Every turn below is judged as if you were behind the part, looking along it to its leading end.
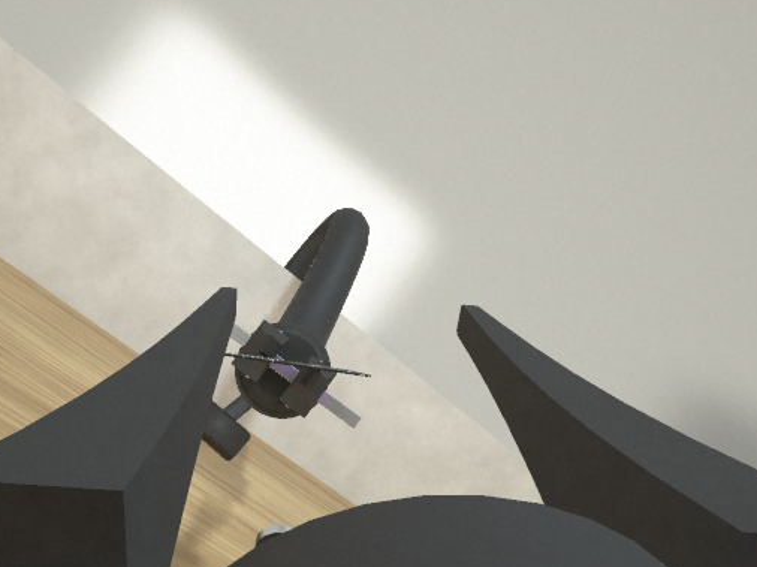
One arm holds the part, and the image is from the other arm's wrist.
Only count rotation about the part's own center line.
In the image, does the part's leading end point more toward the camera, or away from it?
Toward

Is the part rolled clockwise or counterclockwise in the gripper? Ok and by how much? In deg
28° clockwise
